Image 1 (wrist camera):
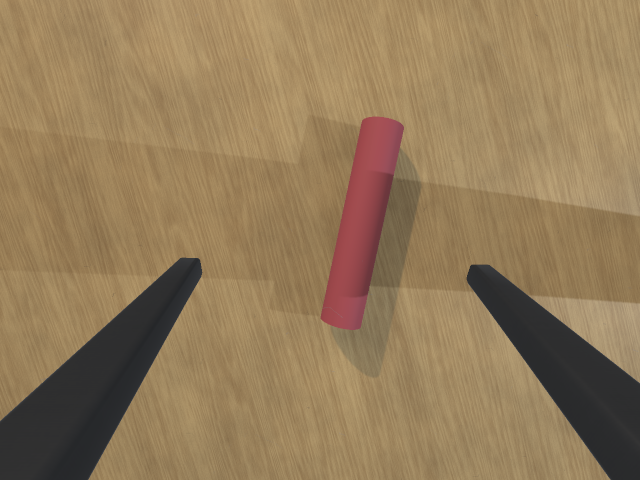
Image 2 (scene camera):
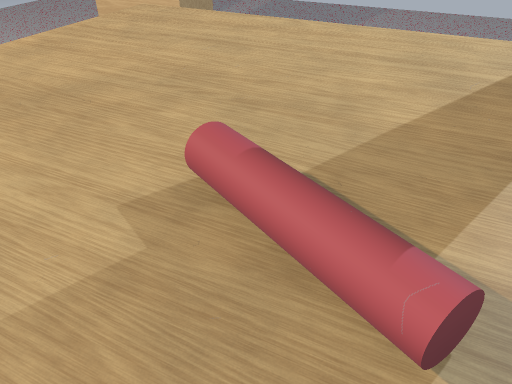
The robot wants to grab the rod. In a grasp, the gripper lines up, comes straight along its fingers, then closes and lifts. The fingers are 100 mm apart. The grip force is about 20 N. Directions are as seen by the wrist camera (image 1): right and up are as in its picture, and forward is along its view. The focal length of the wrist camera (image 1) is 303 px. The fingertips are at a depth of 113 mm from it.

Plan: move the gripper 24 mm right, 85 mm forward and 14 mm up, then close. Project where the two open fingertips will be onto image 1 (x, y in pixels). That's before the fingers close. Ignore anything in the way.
(289, 233) and (440, 237)

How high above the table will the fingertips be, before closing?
30 mm

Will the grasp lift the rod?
No
